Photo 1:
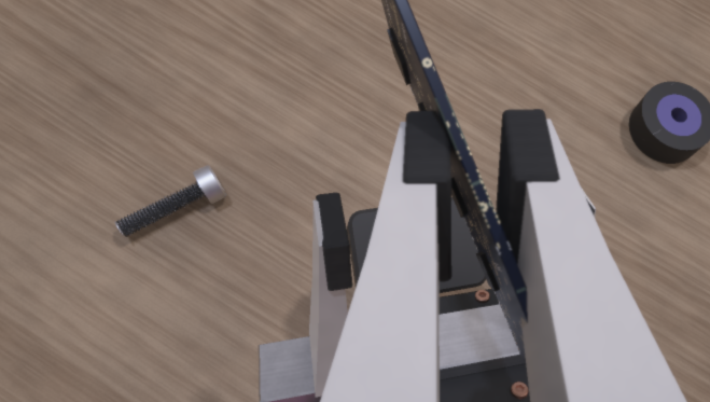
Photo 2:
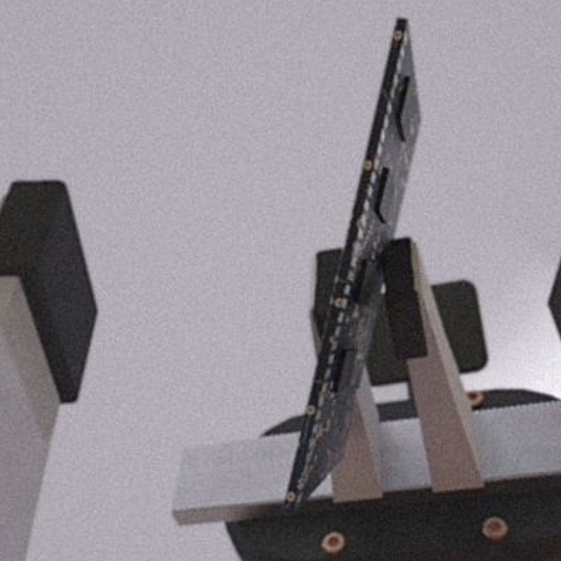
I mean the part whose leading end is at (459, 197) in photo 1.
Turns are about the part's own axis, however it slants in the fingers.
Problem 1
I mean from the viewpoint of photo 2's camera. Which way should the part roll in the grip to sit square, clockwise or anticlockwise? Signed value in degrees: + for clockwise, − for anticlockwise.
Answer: -21
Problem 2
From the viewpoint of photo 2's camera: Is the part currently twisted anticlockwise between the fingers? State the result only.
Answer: no
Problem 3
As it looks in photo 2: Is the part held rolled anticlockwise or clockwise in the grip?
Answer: clockwise
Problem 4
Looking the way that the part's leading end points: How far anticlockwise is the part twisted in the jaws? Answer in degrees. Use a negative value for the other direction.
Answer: 21
